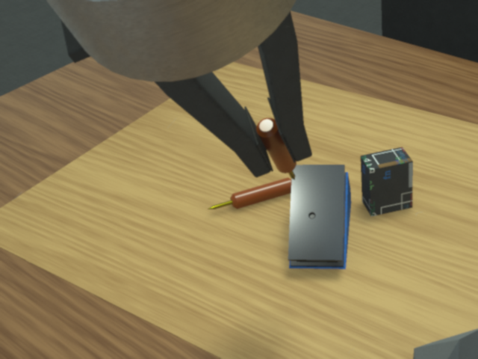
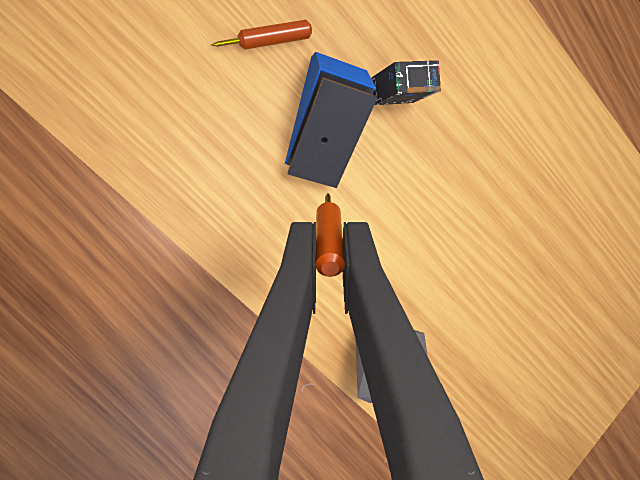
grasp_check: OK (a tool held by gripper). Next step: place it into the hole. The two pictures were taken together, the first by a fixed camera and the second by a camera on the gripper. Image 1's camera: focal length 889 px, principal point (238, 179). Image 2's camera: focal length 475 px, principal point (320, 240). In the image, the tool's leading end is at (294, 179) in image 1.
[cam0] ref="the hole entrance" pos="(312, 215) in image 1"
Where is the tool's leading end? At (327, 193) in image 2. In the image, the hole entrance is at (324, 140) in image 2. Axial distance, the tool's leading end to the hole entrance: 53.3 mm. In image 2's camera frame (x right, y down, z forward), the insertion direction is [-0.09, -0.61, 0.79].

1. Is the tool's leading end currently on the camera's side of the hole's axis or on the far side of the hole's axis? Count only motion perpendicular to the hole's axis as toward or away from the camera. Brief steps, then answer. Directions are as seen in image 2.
Image 2: tip at (327, 193), hole at (324, 140)
Image 1: tip at (294, 179), hole at (312, 215)
Let g be the gap along the axis, d the offset away from image 2's camera, and s the offset to the right in image 2
s ≈ -3.2 mm
In image 2 it looks 22.4 mm out along the axis: 0.45 g + 0.9 d + 0.01 s = 22.4
In image 1 it looks 19.4 mm out along the axis: 0.35 g - 0.91 d + 0.22 s = 19.4
Solving: g = 53.1 mm, d = -1.7 mm
Final answer: Camera's side
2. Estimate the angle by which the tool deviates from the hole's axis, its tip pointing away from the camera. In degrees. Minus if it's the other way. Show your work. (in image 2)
If it were straight, the tool would be seen about 33° from end-on
It's seen about 27° from end-on
Its rear end leans 33 - 27 = 6° towards the camera, so its tip points away from the camera
Final answer: +6
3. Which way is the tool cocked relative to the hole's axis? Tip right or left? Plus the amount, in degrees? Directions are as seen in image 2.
4° right
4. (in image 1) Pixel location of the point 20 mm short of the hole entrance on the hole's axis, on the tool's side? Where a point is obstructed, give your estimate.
(308, 202)
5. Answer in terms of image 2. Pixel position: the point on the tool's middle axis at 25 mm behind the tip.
(328, 221)
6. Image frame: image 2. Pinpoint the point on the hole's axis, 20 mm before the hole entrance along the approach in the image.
(328, 158)
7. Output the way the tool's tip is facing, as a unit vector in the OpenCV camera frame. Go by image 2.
[0.00, -0.54, 0.84]
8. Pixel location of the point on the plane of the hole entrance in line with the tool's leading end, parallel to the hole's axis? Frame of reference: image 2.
(318, 139)
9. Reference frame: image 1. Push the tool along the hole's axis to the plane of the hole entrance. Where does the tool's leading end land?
(305, 216)
